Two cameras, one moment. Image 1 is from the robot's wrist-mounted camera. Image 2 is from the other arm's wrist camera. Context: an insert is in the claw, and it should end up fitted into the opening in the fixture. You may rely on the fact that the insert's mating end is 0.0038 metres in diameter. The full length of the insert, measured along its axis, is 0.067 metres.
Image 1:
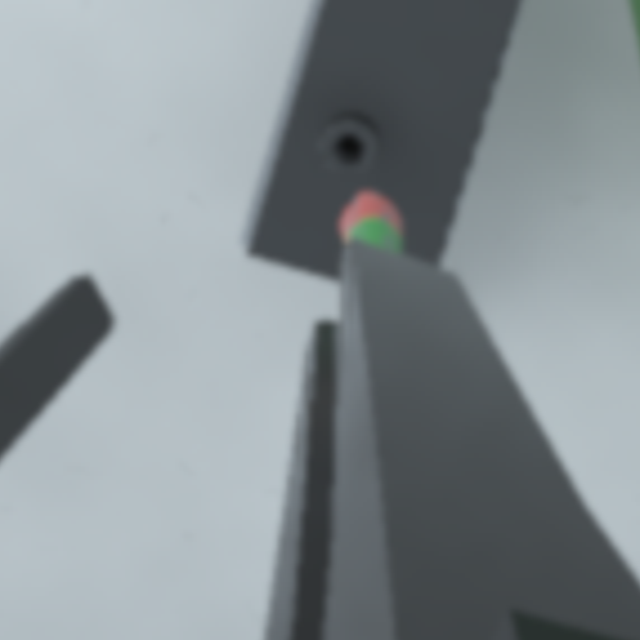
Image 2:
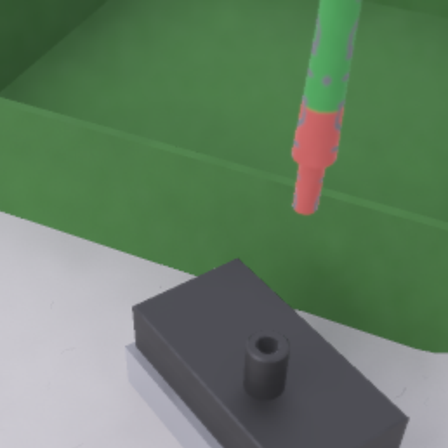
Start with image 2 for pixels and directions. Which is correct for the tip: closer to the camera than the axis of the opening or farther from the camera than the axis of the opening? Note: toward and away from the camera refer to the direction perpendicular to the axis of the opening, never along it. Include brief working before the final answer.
Tip at (305, 207), opening at (268, 344)
Gap along the axis ≈ 29.0 mm
Pushed straight in, it lands at (287, 340)
Its miss has a component of 5.8 px farther from the camera
Scale that way ≈ 3.93 px/mm
Offset = 5.8 / 3.93 = 1.5 mm
So: farther
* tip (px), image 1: (369, 207)
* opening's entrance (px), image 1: (349, 149)
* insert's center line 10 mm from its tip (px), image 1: (371, 227)
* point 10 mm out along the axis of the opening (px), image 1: (347, 162)
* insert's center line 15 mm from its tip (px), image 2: (321, 114)
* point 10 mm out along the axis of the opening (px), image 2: (272, 303)
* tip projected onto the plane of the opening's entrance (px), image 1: (371, 165)
